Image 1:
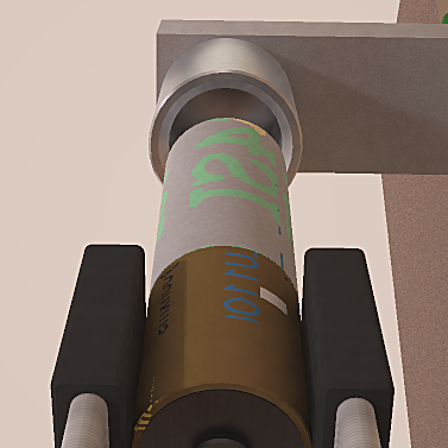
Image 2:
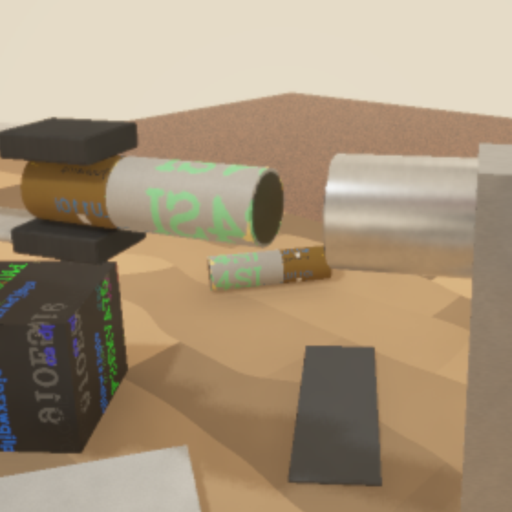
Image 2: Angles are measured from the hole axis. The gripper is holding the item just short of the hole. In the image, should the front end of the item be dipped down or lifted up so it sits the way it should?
up
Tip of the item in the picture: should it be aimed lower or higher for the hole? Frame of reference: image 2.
higher
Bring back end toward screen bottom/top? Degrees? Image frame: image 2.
Toward screen bottom, 2.8°
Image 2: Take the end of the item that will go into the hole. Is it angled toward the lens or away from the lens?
Toward the lens
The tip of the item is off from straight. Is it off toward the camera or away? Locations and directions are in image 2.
toward
